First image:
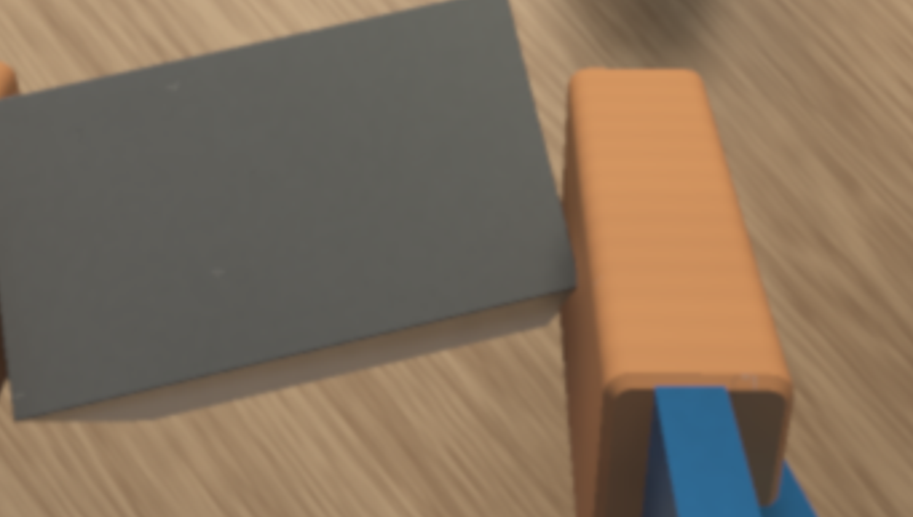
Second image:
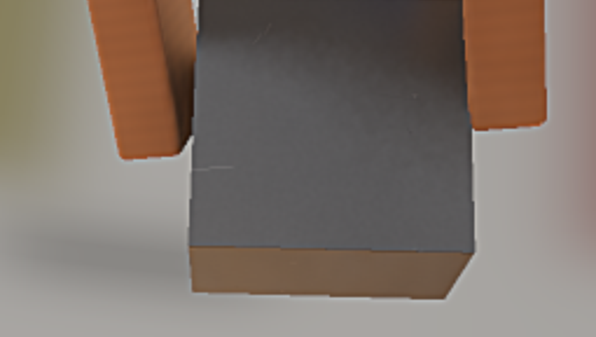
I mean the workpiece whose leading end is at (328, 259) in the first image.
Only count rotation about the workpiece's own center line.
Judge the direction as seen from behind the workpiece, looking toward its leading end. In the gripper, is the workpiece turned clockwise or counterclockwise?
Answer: Counterclockwise
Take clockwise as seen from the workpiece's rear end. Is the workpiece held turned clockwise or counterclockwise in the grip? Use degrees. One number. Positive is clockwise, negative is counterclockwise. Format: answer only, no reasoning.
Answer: -14
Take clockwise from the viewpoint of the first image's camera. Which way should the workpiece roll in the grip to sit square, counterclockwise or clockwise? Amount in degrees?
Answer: 14° clockwise
